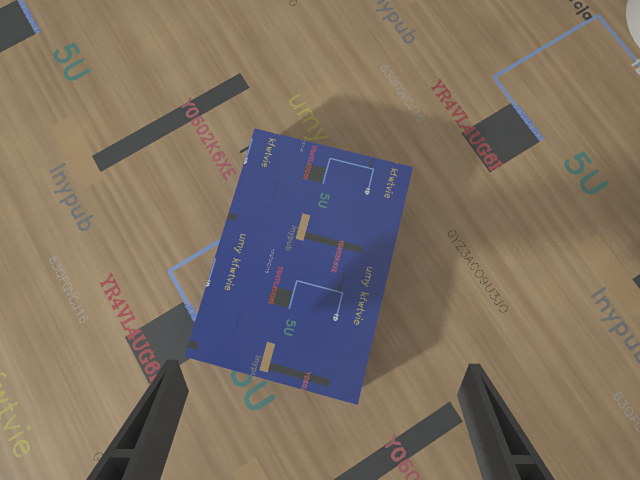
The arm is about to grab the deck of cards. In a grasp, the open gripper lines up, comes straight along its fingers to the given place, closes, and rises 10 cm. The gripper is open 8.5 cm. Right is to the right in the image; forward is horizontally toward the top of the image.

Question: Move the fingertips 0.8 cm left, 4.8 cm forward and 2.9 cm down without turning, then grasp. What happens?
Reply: It's held firmly, and lifts cleanly.
